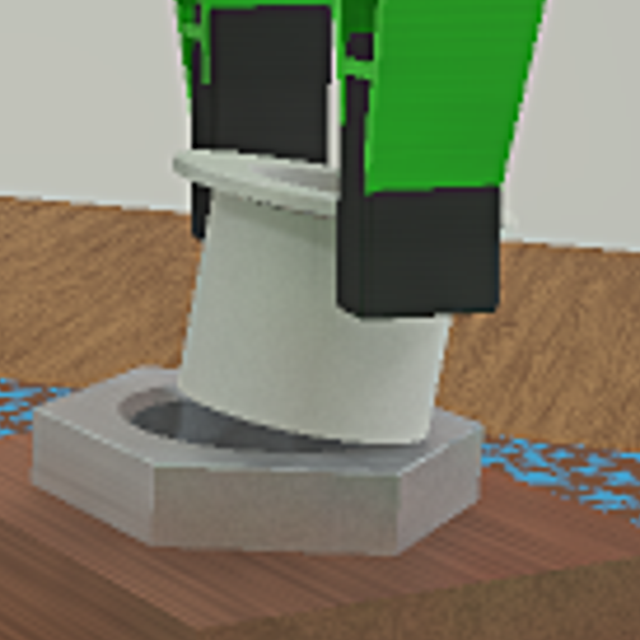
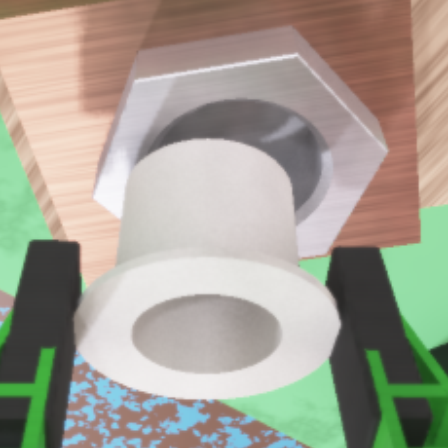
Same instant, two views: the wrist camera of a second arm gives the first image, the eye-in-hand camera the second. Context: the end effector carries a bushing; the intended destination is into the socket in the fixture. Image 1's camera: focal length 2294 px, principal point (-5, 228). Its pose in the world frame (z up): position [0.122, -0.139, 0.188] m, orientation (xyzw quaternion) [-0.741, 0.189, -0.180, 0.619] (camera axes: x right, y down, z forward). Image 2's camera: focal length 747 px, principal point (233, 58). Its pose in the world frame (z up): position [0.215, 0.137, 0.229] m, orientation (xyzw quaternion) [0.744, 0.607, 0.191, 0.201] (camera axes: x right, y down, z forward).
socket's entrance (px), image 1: (258, 415)
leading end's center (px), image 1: (301, 407)
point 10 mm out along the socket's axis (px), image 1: (261, 348)
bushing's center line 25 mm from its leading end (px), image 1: (334, 238)
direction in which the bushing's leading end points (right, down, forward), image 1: [-0.17, 0.97, 0.15]
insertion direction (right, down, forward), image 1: [-0.03, 0.98, 0.17]
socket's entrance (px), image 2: (238, 175)
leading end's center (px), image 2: (208, 197)
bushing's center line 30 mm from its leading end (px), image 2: (207, 322)
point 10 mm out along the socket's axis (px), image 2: (241, 207)
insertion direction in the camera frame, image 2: [-0.04, -0.53, 0.85]
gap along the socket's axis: 2.7 mm
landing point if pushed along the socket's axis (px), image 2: (208, 188)
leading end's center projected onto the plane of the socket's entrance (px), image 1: (300, 425)

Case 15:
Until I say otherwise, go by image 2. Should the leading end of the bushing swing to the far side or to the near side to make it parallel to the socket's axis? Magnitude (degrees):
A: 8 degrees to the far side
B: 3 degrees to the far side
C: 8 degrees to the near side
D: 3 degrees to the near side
A

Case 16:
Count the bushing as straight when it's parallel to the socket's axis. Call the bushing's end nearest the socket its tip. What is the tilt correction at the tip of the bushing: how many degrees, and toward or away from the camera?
8° away from the camera

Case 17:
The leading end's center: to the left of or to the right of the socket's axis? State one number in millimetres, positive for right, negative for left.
-6.8

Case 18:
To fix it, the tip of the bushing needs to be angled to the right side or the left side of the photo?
It needs to be angled to the left side.

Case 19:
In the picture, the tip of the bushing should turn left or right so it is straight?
left

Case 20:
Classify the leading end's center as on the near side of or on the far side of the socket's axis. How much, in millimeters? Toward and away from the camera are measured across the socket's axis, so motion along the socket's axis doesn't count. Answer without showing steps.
far side, 3.3 mm

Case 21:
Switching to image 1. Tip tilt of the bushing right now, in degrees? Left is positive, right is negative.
+8°

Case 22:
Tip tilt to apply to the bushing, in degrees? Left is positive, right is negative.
-8°
